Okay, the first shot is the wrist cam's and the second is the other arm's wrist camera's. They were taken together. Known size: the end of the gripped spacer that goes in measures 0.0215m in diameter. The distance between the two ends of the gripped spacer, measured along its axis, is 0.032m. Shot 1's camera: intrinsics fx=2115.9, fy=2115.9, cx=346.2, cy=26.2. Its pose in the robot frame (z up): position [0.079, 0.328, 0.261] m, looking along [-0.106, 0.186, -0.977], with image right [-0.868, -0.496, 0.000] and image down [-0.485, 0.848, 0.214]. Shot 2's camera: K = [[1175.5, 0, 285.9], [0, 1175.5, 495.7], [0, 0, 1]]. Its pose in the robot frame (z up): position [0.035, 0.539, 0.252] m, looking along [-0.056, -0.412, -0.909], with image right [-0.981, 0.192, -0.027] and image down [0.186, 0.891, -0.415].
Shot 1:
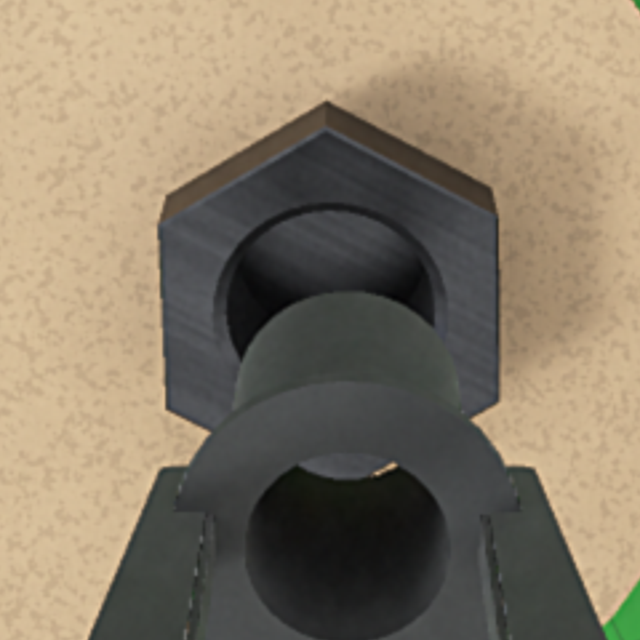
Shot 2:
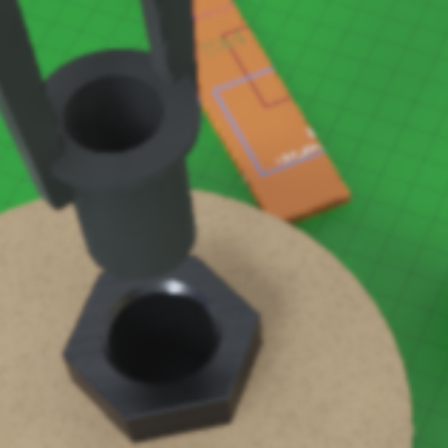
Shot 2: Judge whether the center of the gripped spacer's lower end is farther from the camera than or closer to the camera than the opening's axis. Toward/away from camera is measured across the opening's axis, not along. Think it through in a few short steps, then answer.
Shot 2: leading end at (140, 233), opening at (161, 333)
Shot 1: leading end at (347, 397), opening at (330, 315)
Let g be the gap along the axis, d the offset away from shot 2's camera, and s the offset to the right in shot 2
s ≈ 0.4 mm
In shot 2 it looks 19.1 mm out along the axis: 0.55 g + 0.84 d = 19.1
In shot 1 it looks 7.8 mm out along the axis: 0.34 g - 0.84 d + 0.42 s = 7.8
Solving: g = 30.0 mm, d = 3.1 mm
Final answer: Farther
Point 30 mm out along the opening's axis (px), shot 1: (328, 423)
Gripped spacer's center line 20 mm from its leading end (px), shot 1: (347, 486)
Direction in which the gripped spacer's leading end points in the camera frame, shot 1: [0.00, -0.21, 0.98]
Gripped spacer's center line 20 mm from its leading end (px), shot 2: (124, 162)
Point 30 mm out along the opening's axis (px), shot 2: (141, 247)
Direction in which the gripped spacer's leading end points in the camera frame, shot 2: [0.03, 0.41, 0.91]
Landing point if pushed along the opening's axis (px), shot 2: (160, 320)
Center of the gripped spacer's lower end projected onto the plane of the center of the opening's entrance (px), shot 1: (347, 292)
